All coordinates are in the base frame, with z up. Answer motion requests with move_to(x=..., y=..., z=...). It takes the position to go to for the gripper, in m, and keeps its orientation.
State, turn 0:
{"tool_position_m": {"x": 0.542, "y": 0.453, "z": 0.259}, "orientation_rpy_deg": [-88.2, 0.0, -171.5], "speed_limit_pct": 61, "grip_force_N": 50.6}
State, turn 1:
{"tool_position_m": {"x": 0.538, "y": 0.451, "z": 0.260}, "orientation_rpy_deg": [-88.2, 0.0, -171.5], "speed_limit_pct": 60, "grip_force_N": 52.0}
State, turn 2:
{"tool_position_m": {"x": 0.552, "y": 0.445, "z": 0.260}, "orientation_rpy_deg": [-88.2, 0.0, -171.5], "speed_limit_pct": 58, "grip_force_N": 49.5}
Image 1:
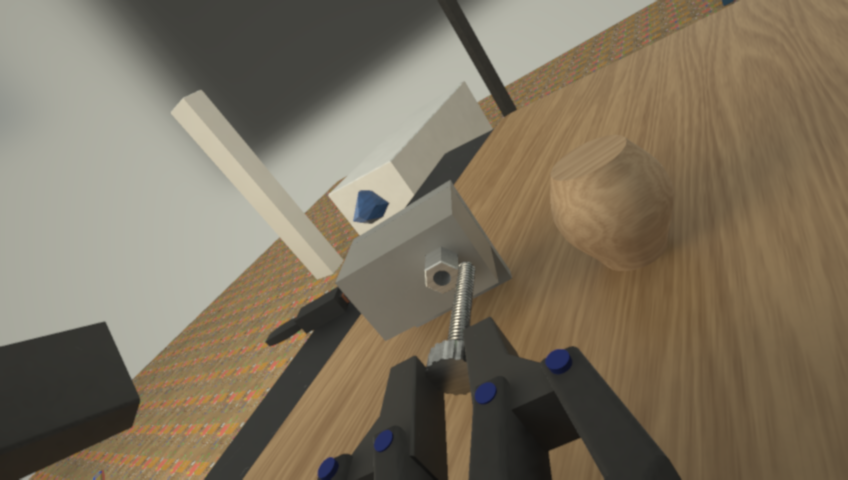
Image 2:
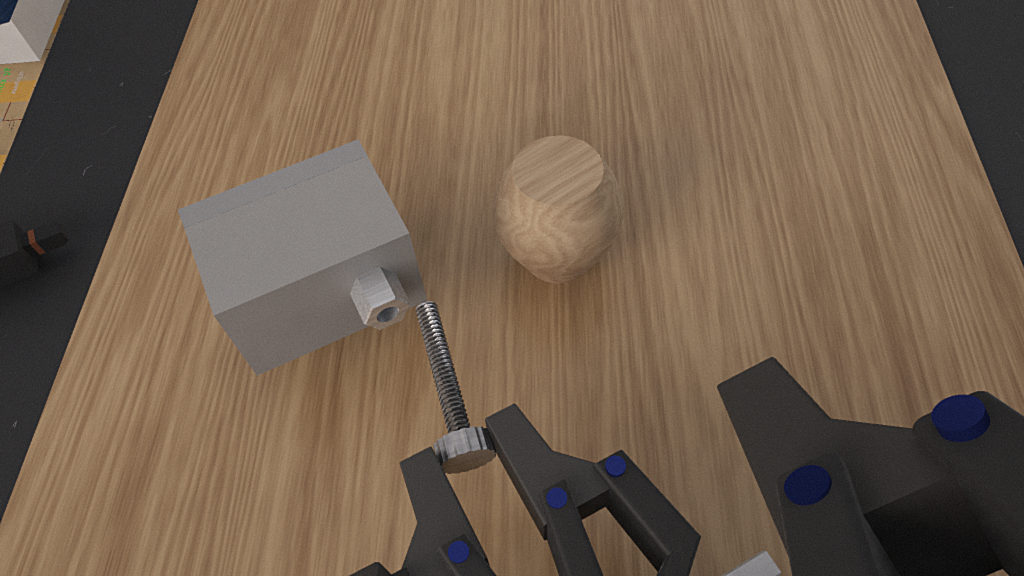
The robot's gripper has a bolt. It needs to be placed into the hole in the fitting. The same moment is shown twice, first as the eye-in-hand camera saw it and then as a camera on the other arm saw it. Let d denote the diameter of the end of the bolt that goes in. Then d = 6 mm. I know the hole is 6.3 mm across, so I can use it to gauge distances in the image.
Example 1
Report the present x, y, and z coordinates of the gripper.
{"x": 0.552, "y": 0.445, "z": 0.260}

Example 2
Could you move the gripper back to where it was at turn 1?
move_to(x=0.538, y=0.451, z=0.260)
